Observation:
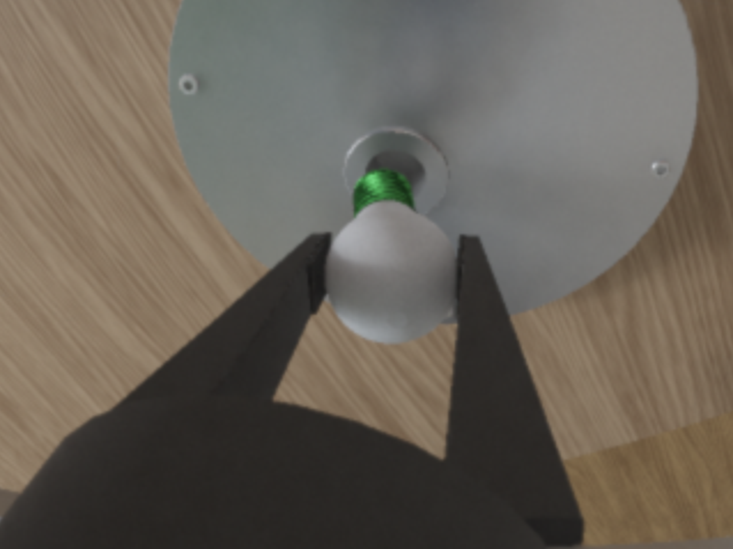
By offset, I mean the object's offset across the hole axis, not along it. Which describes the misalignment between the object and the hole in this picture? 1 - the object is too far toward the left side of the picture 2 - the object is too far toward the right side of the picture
1
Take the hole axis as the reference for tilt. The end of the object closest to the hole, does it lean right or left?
It leans left.
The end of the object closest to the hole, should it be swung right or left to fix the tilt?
It should be swung right.
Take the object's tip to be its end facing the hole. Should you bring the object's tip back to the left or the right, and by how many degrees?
The right, 11°
